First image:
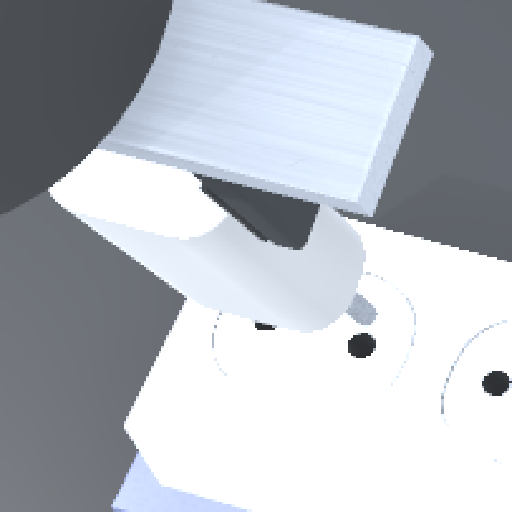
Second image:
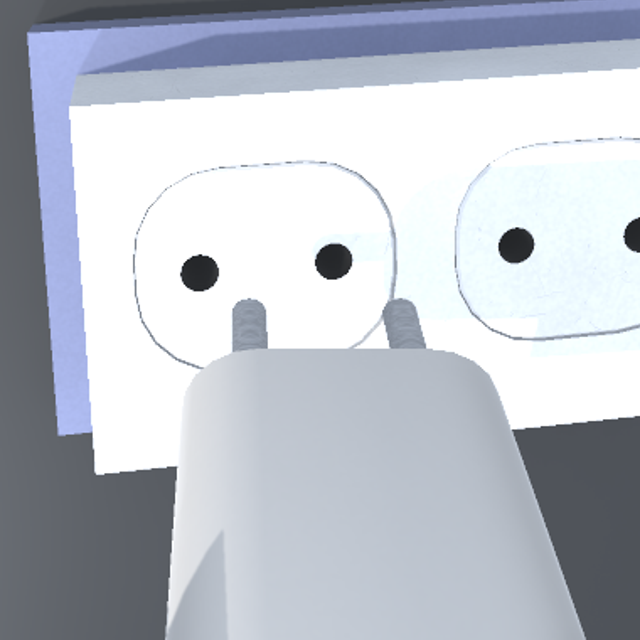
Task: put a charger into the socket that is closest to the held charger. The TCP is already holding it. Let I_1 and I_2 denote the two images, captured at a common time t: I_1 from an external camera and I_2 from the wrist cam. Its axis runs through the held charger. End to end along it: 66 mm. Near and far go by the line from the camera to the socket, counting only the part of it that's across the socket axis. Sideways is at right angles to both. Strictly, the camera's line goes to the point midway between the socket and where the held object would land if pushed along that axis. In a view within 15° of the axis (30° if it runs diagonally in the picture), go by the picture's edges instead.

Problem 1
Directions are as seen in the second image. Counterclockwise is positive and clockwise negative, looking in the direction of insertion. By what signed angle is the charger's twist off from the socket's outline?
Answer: -2°
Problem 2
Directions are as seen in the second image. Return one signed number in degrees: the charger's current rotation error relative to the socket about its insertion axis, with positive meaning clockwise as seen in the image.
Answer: 2
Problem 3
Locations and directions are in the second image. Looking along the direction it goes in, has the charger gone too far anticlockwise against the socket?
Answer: No
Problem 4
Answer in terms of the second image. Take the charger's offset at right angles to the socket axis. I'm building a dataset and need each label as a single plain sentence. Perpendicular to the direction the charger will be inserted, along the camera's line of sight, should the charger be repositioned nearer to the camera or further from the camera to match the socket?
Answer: It should be repositioned nearer to the camera.
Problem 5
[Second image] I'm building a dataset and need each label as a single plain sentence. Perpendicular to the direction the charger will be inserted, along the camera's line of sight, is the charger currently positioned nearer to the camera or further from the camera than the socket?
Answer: It is positioned further from the camera.
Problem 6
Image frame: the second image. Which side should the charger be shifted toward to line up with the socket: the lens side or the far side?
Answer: the lens side
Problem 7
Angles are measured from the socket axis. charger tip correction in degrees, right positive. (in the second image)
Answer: -11
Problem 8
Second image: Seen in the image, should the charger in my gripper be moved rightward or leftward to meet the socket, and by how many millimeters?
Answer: Leftward, 4.5 mm
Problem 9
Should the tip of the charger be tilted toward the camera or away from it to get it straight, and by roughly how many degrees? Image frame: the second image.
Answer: Away from the camera, 10°
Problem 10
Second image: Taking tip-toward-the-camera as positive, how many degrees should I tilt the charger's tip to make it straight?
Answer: -10 degrees
